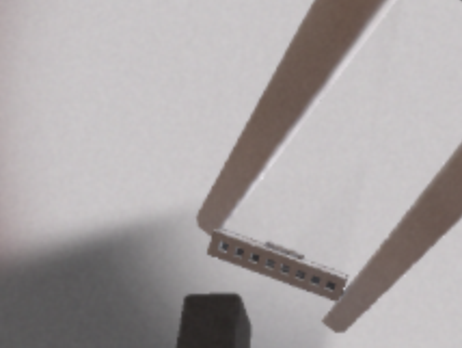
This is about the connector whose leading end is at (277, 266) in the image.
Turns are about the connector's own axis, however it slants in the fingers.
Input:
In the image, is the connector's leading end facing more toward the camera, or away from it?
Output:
toward
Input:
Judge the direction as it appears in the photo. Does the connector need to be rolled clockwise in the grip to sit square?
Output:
yes
